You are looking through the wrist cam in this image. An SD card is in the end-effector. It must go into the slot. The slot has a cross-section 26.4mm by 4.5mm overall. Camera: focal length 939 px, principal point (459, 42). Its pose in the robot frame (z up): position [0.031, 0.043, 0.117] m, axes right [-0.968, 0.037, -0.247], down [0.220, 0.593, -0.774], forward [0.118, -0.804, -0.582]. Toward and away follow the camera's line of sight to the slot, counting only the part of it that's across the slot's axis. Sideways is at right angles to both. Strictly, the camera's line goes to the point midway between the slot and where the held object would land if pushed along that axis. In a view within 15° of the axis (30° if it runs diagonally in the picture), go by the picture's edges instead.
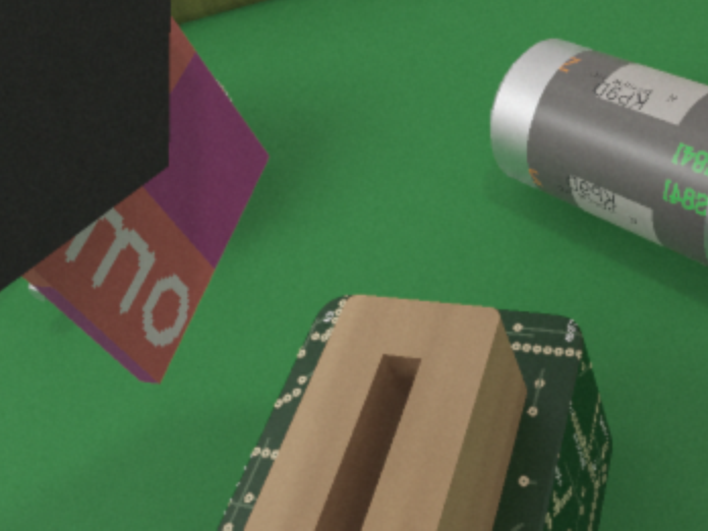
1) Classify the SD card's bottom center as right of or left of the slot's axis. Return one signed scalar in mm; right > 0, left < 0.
-0.6
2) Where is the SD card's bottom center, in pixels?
(211, 260)
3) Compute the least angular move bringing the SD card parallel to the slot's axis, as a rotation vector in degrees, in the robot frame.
[5, -4, 0]
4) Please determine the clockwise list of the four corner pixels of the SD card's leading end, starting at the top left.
(253, 157), (270, 157), (161, 385), (141, 382)
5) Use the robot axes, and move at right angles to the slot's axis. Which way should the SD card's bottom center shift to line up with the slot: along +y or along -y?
+y
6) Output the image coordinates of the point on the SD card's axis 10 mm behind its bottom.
(156, 196)
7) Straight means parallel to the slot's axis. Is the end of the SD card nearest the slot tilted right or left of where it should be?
right
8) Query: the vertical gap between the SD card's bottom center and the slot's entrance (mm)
19.3
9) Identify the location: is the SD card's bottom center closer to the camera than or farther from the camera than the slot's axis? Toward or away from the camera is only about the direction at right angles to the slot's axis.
Farther
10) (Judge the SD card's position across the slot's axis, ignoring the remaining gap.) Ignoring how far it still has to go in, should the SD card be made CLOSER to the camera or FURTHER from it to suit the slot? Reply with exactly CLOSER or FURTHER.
CLOSER
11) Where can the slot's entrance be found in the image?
(356, 480)
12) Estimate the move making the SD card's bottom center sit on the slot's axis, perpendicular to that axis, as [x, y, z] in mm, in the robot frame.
[-8.4, 12.4, 0.0]
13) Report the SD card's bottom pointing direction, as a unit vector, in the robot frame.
[-0.06, -0.09, -0.99]
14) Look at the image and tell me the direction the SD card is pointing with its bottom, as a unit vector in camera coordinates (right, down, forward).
[0.30, 0.70, 0.65]
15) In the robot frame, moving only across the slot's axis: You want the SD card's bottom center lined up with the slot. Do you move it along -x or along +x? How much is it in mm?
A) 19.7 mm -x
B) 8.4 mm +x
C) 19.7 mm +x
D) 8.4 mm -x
D
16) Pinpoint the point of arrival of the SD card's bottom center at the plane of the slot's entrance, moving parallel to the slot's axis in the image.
(285, 378)
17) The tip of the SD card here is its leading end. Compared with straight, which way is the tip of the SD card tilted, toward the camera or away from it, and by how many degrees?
Away from the camera, 3°
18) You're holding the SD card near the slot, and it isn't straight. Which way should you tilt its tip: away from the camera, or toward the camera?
toward
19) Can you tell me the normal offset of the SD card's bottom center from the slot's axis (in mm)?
15.0
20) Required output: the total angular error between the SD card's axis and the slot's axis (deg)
7
